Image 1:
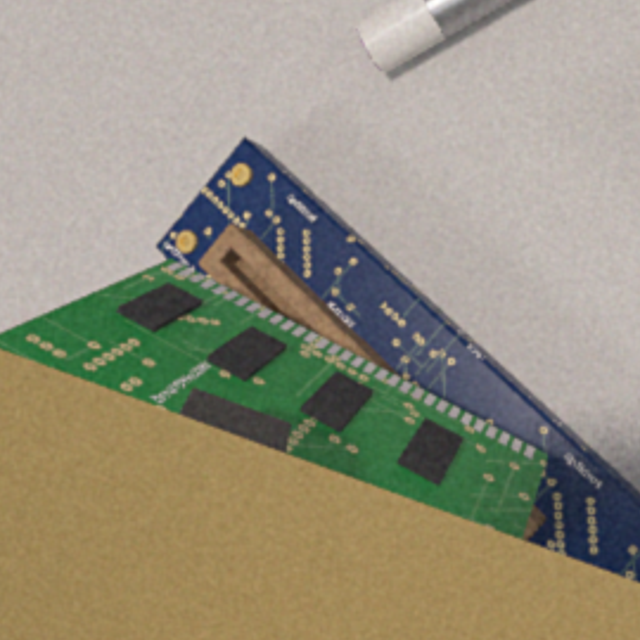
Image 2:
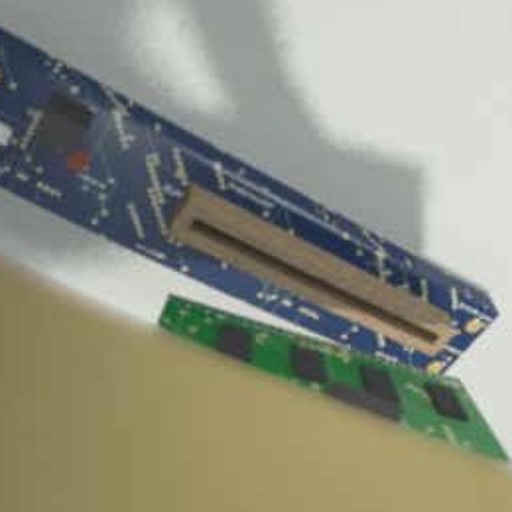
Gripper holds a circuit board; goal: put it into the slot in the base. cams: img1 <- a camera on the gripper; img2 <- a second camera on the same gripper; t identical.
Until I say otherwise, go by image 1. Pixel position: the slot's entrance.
x=354, y=383
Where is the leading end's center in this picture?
x=350, y=356
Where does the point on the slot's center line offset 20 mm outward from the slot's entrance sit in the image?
x=305, y=382
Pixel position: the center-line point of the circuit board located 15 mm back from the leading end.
x=315, y=391
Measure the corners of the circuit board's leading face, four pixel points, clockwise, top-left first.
x=177, y=261, x=541, y=450, x=536, y=459, x=174, y=270
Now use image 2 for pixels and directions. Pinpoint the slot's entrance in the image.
x=325, y=288
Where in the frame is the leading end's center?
x=318, y=342
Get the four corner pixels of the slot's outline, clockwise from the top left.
x=195, y=218, x=440, y=336, x=432, y=345, x=187, y=230
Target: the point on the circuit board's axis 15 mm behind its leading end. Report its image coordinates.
x=324, y=371
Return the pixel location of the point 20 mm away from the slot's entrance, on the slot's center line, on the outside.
x=340, y=350
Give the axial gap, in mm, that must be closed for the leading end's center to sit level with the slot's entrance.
12 mm
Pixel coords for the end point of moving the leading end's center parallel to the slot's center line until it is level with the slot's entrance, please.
x=310, y=306
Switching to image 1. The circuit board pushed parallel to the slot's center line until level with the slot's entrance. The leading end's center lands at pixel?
x=377, y=359
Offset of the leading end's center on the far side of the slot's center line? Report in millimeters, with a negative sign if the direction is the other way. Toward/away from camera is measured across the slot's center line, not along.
-4
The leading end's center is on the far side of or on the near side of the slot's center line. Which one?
near side
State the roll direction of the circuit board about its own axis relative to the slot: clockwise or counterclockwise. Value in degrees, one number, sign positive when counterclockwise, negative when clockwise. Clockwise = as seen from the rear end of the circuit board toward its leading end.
+13.3
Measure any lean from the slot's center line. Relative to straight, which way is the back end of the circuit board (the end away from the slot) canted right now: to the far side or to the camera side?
Camera side
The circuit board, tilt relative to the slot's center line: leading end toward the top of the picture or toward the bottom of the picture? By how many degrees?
up, 19.9 deg
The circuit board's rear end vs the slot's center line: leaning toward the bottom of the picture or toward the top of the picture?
down
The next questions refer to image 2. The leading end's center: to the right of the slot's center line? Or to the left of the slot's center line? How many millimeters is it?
left, 4 mm
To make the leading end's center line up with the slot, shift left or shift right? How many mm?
right, 4 mm
